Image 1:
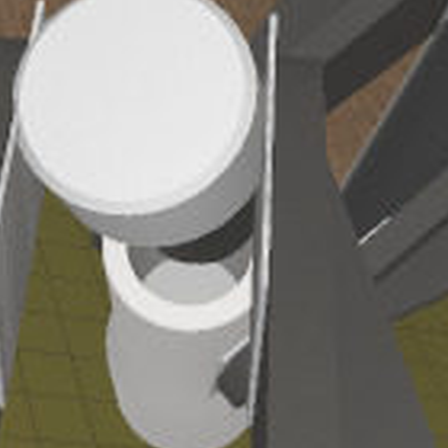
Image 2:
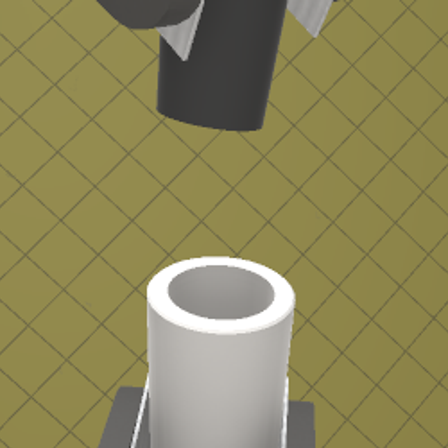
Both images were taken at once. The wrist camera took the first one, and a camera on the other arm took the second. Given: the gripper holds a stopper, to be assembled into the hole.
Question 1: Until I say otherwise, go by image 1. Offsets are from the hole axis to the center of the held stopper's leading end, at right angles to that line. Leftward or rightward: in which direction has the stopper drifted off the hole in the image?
Rightward
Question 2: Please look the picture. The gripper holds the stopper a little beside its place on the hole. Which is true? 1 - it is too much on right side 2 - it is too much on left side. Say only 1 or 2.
1
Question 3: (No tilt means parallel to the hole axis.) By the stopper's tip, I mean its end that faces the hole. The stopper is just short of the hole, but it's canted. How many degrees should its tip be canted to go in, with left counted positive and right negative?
+10°
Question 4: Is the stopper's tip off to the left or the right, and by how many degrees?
The right, 10°
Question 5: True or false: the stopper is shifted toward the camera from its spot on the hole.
True
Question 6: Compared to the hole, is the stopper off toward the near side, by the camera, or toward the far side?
Toward the near side, 2.7 mm.
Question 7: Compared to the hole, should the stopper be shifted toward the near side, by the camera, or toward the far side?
Toward the far side, 2.7 mm.
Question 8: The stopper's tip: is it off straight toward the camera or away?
Away, by 2°.
